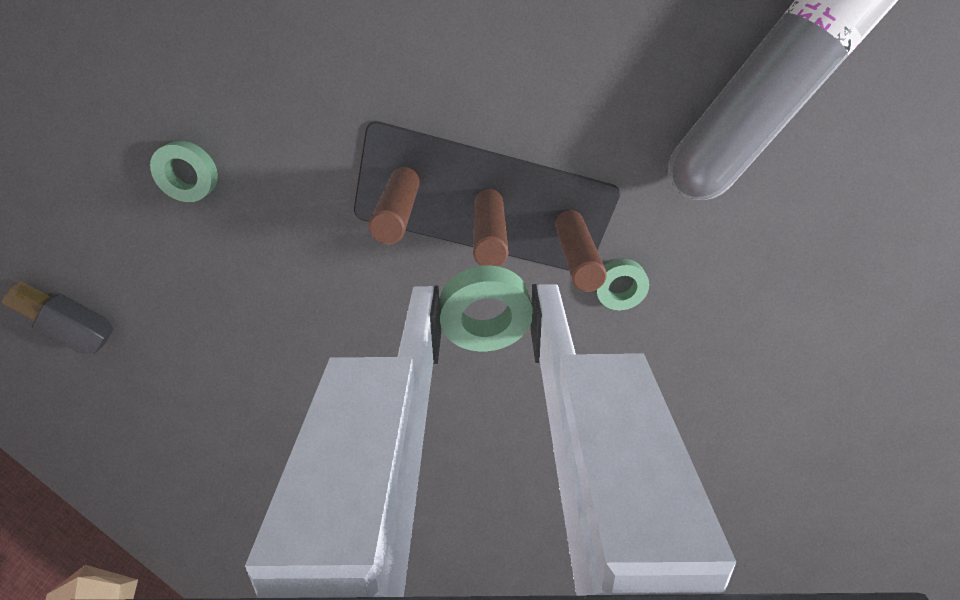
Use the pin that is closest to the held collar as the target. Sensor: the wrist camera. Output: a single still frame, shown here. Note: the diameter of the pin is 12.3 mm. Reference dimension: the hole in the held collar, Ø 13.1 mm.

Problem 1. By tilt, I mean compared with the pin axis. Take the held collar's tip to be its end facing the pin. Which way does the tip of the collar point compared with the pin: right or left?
Left

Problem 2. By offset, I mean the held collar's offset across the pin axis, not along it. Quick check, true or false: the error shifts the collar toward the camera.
True

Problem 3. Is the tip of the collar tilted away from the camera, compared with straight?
No

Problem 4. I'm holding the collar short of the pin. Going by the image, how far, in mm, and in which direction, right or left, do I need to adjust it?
2 mm, right

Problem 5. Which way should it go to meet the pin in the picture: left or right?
Right
